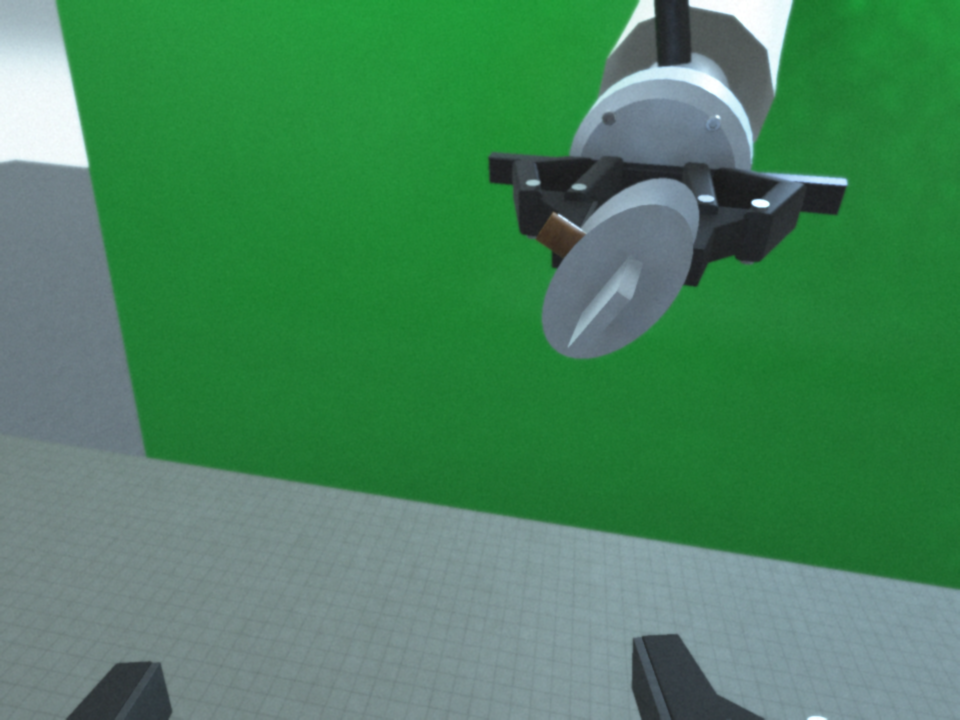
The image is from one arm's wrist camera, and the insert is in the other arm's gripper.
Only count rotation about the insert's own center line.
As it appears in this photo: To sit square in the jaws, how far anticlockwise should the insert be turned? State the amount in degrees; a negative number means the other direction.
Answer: 30.1

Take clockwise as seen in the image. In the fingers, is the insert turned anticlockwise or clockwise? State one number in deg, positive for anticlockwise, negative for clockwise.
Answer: -30.1

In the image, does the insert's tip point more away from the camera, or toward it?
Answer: Toward

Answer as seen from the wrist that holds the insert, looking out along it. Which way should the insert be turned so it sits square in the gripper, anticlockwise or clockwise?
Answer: Clockwise

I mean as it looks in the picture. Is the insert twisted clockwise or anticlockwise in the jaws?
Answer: Clockwise
